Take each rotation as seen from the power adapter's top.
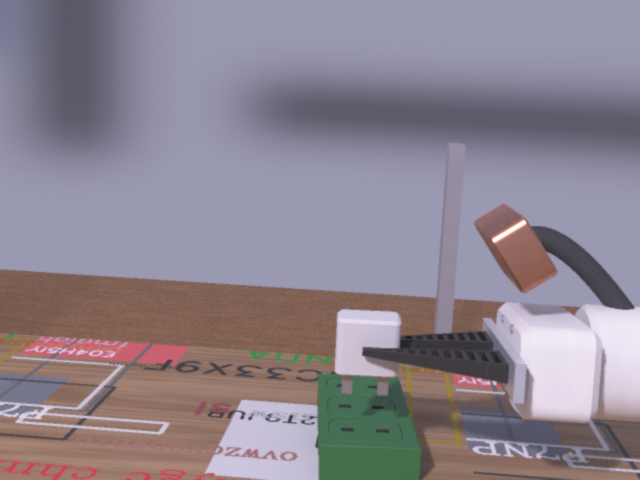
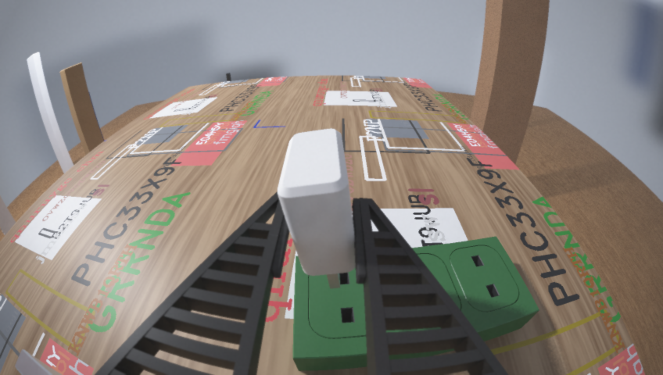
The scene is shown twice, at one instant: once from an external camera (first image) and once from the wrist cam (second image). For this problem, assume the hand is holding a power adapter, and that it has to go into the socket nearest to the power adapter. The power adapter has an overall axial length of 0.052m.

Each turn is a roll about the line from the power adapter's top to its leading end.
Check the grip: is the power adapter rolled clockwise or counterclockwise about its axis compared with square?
Counterclockwise
